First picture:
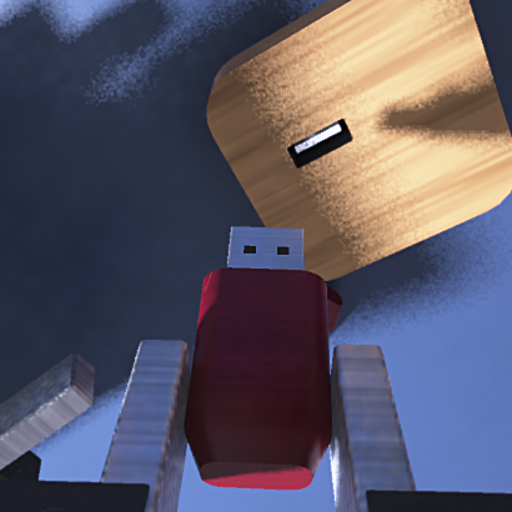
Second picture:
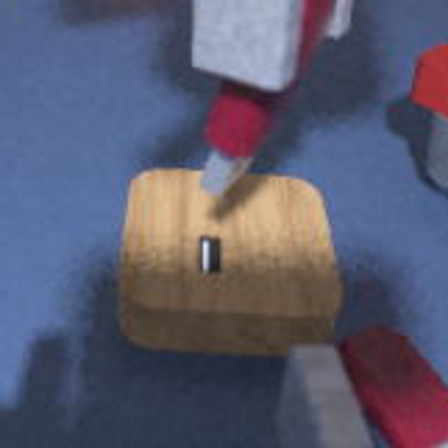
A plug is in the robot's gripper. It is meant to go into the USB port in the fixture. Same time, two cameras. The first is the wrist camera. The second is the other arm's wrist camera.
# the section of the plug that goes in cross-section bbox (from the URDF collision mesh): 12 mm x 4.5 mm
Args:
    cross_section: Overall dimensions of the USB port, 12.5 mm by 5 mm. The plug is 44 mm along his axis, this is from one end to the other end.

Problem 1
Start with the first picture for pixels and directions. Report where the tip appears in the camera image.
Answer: [267, 236]
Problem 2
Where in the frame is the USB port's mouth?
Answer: [319, 144]
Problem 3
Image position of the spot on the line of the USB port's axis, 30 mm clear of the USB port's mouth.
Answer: [332, 205]
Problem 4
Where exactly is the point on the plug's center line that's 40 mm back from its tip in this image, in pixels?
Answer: [257, 449]
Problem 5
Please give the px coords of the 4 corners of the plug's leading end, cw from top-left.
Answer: [231, 225], [304, 227], [302, 248], [231, 245]
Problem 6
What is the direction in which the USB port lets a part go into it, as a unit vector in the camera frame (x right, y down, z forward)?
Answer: [0.03, -0.58, 0.81]
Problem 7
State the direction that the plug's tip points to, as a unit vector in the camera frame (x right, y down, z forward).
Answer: [0.05, -0.77, 0.64]
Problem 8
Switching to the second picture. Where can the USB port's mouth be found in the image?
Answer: [210, 253]
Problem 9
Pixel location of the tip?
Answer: [223, 176]
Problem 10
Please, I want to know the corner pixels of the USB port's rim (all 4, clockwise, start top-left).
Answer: [199, 235], [220, 236], [221, 273], [199, 271]
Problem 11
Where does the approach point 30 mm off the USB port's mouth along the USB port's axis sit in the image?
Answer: [220, 140]
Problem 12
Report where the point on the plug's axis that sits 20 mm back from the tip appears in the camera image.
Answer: [259, 92]
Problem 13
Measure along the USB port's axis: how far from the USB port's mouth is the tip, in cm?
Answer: 2.9 cm
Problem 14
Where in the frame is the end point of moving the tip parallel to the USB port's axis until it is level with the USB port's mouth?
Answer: [211, 290]
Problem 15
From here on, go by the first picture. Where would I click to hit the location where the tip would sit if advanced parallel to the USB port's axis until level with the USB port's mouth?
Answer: [267, 172]
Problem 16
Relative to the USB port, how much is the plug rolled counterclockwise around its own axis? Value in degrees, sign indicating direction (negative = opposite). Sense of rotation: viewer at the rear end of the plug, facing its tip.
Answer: -29
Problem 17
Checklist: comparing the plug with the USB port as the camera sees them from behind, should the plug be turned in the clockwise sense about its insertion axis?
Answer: No
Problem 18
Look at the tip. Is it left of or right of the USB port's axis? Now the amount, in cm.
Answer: left, 1.1 cm
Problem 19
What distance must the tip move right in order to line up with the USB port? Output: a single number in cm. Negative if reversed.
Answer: 1.1
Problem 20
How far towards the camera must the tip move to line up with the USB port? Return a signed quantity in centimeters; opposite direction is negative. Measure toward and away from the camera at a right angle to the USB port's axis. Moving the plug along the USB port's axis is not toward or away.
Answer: 0.5
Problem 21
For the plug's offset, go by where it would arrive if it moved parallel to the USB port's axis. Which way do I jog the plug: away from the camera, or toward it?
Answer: toward
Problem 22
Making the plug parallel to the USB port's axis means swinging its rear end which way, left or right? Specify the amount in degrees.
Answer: right, 3 degrees
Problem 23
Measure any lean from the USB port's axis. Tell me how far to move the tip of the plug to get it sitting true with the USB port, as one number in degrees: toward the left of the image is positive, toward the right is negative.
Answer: 3°
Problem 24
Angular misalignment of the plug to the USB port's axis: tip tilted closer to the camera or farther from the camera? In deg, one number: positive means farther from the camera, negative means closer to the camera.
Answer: -15
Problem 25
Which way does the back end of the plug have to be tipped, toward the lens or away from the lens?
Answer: Toward the lens
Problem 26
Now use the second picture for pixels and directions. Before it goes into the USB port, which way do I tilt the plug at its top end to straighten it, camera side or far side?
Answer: Far side
